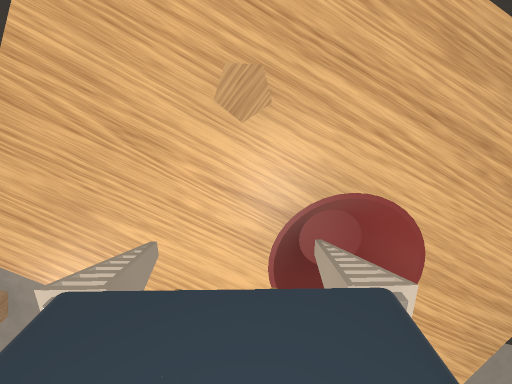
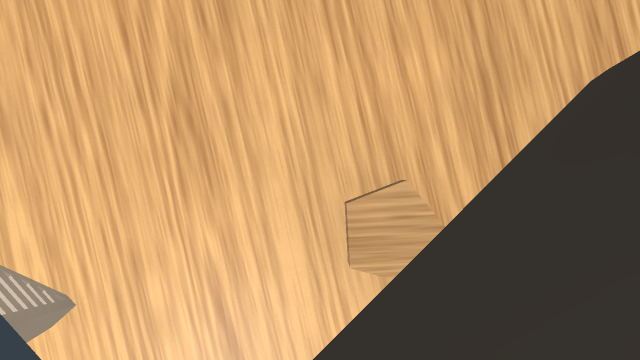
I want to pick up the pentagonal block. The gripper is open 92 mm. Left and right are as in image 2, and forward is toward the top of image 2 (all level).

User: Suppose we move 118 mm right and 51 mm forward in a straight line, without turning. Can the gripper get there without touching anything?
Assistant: Yes.
